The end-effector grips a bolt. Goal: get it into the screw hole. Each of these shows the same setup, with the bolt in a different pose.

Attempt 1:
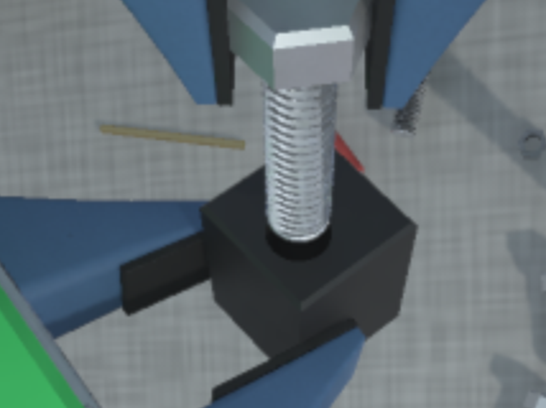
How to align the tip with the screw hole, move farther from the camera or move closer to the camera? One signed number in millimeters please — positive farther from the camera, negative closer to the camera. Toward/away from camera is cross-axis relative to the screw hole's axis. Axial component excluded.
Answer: 0
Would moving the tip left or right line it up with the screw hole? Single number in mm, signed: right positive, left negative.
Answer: 0
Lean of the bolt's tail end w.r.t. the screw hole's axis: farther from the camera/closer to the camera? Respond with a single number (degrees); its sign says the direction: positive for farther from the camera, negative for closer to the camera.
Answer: 0
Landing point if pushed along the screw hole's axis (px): (298, 233)

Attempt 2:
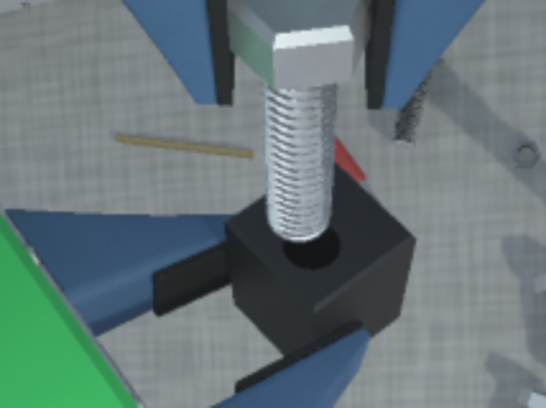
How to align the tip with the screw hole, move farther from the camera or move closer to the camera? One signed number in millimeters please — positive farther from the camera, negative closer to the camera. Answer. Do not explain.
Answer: 10
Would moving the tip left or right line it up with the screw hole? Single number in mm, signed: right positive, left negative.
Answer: 2
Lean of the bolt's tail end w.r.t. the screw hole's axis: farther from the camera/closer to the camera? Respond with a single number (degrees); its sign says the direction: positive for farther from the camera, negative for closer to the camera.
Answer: 0
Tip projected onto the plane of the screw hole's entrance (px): (298, 289)

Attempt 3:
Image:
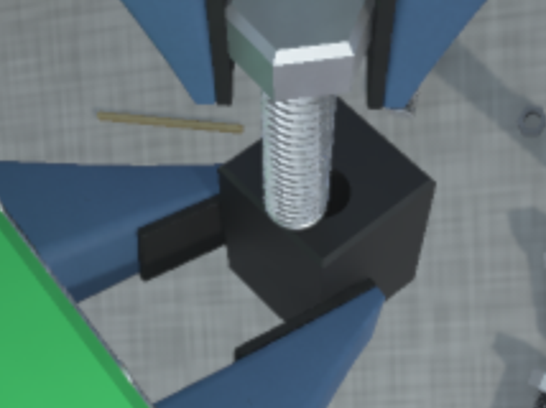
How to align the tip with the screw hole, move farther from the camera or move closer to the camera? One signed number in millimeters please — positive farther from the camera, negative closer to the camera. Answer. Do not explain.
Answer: 3
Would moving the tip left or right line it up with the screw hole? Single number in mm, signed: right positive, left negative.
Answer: 3
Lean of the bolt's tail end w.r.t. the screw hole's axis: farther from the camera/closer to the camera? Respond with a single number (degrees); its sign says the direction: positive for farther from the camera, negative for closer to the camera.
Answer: -6
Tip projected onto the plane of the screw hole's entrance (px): (295, 208)

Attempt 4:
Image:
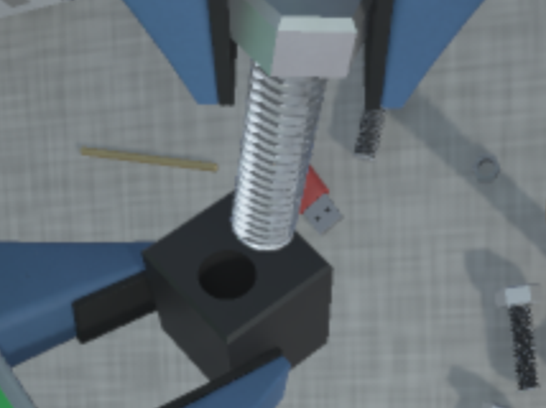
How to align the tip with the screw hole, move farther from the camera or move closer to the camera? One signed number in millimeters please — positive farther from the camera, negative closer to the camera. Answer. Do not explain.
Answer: 8
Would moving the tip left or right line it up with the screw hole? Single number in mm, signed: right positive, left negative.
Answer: -7
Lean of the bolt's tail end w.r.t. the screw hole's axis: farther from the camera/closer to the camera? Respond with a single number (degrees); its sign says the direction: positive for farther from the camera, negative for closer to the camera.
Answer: 5
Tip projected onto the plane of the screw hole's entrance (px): (267, 309)

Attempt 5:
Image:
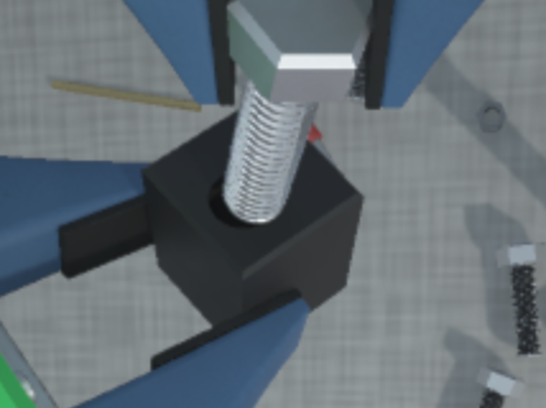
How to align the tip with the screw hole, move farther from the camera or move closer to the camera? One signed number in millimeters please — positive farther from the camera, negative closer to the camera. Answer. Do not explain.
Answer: 0
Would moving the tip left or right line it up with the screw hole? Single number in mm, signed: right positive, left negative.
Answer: -2
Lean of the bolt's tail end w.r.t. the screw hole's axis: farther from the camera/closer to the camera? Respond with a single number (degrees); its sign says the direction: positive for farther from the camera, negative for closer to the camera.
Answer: -6
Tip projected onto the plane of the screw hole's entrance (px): (253, 199)

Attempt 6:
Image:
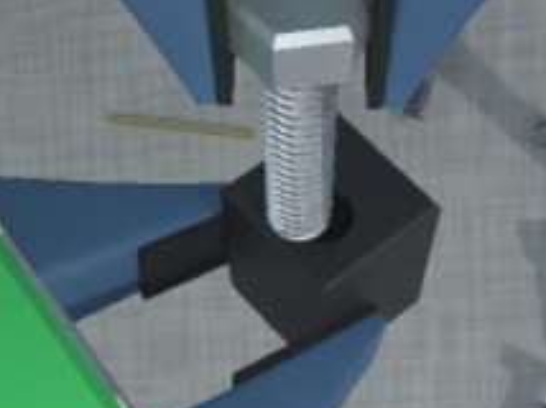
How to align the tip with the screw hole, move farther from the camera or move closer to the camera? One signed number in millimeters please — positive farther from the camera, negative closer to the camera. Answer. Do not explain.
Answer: 1
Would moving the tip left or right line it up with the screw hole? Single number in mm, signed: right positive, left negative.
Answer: 3
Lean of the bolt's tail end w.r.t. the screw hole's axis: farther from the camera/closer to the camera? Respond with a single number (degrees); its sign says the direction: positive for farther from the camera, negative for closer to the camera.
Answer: 0
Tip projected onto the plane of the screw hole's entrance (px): (298, 221)

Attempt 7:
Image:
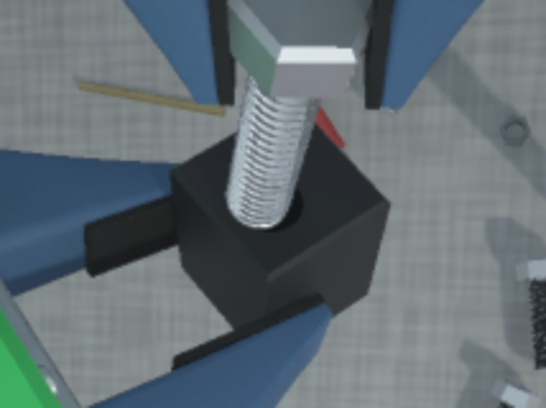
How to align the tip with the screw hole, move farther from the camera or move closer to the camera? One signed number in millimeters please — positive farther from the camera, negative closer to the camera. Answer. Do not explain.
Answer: 0
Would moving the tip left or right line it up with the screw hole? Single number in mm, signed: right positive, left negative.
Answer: 2
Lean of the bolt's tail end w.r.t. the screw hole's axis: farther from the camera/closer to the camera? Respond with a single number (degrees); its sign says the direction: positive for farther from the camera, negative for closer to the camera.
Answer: -4
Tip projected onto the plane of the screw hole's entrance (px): (256, 204)

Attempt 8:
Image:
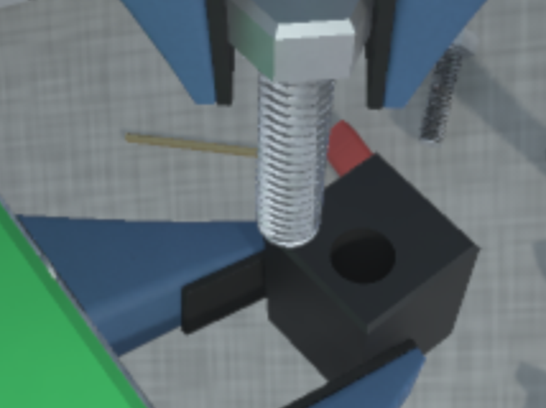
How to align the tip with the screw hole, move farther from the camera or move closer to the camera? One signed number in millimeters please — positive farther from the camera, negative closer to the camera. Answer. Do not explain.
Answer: -1
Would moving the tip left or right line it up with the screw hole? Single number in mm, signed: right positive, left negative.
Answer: 12
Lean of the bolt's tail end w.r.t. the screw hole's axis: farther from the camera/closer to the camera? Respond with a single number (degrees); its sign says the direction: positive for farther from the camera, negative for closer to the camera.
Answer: 3
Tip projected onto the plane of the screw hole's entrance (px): (288, 246)
